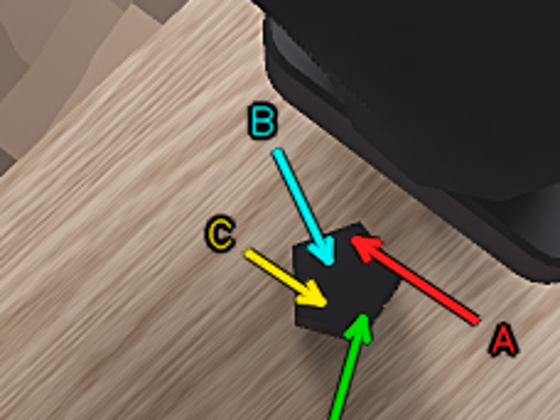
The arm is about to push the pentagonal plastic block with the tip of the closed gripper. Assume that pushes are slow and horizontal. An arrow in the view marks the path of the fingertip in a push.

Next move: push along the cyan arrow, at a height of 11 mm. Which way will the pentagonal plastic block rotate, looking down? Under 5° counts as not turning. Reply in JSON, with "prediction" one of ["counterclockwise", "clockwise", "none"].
{"prediction": "none"}
